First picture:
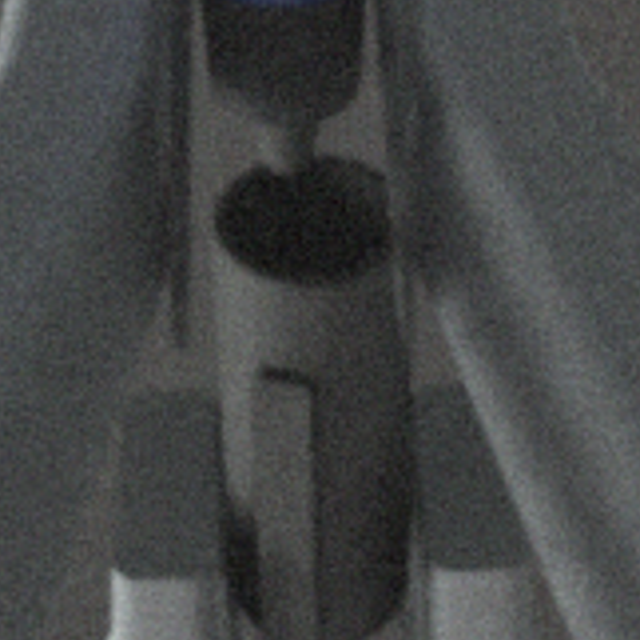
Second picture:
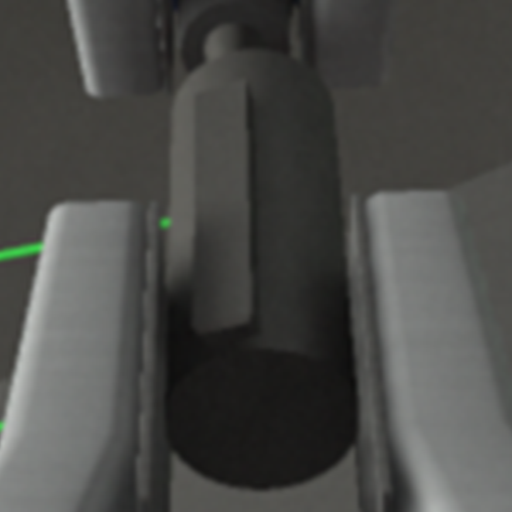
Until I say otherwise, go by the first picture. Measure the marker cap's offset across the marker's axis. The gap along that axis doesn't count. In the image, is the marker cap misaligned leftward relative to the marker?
No
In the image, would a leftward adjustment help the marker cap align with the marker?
Yes
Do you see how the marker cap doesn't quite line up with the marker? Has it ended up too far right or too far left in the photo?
It's ended up too far right.
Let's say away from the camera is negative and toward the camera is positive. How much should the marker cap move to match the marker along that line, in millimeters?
-0.6 mm
